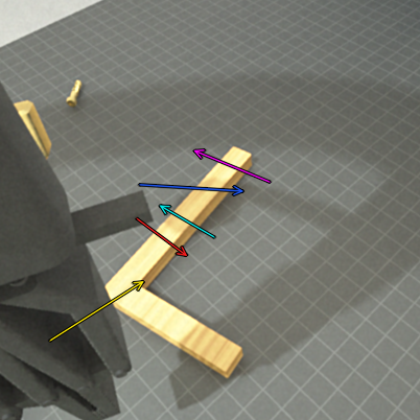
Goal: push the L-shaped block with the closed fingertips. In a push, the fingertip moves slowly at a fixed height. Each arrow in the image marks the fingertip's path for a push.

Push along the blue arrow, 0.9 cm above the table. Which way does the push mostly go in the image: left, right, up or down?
right

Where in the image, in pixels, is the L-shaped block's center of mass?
(183, 255)

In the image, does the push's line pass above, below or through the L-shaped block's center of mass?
Above it

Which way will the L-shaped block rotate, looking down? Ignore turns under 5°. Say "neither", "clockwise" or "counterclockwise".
clockwise
